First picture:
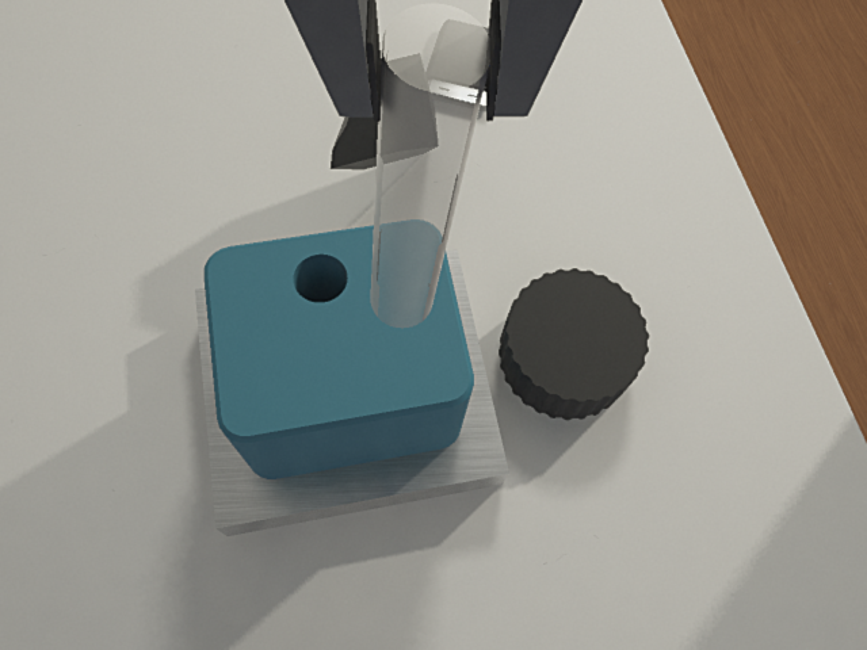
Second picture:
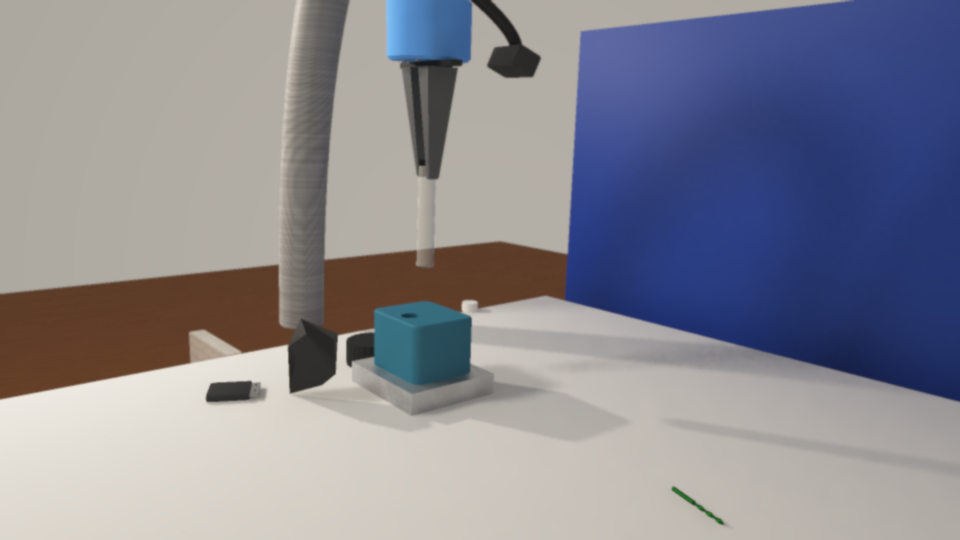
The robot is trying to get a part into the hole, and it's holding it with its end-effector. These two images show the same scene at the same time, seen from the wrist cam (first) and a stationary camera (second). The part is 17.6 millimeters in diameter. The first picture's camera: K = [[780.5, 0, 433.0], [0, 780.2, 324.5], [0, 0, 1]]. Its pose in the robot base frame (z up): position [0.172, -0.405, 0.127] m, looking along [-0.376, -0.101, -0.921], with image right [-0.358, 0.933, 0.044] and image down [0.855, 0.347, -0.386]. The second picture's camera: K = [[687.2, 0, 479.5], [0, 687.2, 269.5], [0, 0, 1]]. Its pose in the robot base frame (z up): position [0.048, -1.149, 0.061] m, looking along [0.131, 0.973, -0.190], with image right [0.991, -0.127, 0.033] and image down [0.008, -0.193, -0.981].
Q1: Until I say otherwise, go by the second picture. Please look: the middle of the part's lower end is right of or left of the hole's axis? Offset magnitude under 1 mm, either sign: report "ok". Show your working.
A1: Tip at (425, 266), hole at (410, 315)
Gap along the axis ≈ 43.8 mm
Pushed straight in, it lands at (424, 306)
Its miss has a component of 13.9 px right
Scale that way ≈ 0.97 px/mm
Offset = 13.9 / 0.97 = 14.3 mm
Answer: Right
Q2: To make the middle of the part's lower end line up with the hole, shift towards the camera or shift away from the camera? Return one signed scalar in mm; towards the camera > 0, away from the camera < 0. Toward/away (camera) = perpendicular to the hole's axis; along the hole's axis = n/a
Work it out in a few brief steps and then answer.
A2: The second picture: tip at (425, 266), hole at (410, 315)
The first picture: tip at (401, 300), hole at (320, 278)
Let g be the gap along the axis, d the offset away from the second picture's camera, and s the offset to the right in the second picture
s ≈ 14.3 mm
In the second picture it looks 51.8 mm out along the axis: 0.97 g + 0.26 d = 51.8
In the first picture it looks 21.1 mm across the axis (right is positive): 0.8 d - 0.6 s = 21.1
Solving: g = 43.5 mm, d = 37.1 mm
Answer: 37.1
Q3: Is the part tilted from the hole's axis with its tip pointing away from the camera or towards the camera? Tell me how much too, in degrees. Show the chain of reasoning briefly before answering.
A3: If it were straight, the part would be seen about 79° from end-on
It's seen about 82° from end-on
Its tail end leans 82 - 79 = 3° away from the camera, so its tip points towards the camera
Answer: Towards, 3°
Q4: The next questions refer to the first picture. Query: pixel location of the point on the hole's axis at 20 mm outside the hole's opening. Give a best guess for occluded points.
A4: (315, 250)
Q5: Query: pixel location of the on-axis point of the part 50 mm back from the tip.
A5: (413, 213)
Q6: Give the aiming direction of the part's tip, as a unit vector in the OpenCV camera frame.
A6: [-0.09, 0.36, 0.93]
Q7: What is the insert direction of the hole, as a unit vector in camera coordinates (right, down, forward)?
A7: [-0.04, 0.39, 0.92]
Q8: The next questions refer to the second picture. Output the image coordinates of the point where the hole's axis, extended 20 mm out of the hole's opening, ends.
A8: (410, 296)
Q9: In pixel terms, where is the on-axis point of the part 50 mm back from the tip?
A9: (426, 218)
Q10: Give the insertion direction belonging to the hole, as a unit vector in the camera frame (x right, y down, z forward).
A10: [-0.03, 0.98, 0.19]
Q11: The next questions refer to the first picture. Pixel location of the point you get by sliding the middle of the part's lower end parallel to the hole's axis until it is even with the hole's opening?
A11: (400, 354)
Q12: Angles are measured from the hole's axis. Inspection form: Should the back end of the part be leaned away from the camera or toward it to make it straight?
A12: The back end should be leaned 2° away from the camera.
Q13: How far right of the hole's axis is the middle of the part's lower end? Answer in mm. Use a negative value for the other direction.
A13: 24.3
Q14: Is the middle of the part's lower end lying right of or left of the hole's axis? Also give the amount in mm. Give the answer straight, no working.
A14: Right, 24.3 mm
